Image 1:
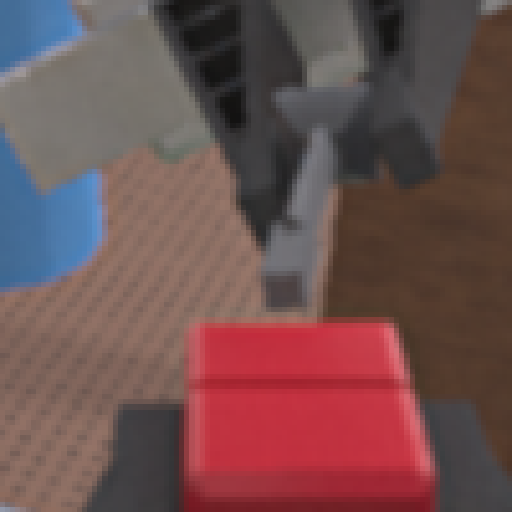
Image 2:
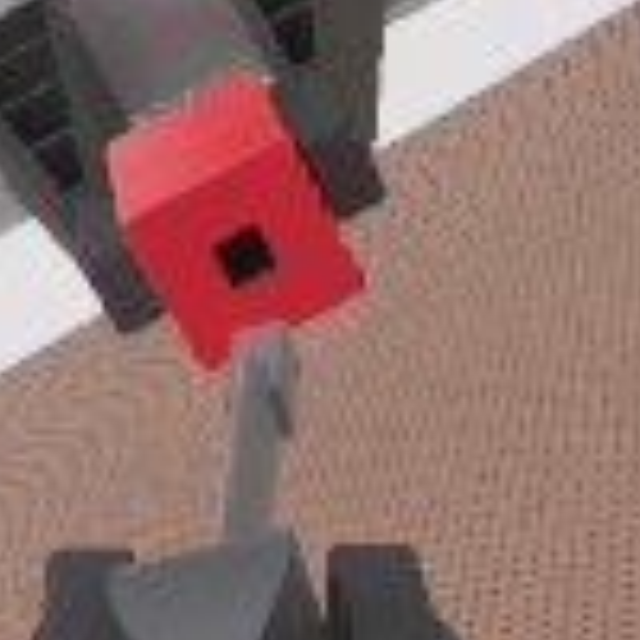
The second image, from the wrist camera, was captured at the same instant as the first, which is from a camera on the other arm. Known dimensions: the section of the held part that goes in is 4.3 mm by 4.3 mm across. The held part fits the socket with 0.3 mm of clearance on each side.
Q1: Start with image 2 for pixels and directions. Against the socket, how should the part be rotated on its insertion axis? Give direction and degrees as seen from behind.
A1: Anticlockwise 10°
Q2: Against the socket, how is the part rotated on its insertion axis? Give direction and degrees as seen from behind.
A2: Clockwise 10°
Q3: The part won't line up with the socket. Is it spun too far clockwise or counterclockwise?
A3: It's spun 10° too far clockwise.
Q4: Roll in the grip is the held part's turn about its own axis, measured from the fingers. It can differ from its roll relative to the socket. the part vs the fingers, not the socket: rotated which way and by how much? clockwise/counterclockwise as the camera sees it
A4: counterclockwise, 18°
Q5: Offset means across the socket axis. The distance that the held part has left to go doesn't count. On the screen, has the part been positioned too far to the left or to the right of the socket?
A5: It has been positioned too far to the left.
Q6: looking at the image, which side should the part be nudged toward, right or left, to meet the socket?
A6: right
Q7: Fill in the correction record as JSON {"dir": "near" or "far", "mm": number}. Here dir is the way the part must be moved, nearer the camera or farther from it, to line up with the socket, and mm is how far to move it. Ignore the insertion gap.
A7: {"dir": "far", "mm": 1}
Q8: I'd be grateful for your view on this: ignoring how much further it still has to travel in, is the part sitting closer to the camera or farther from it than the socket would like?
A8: closer
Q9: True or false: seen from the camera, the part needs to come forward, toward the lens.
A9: False
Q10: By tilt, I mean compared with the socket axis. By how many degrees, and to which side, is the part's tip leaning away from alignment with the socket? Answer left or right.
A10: 10 degrees, right
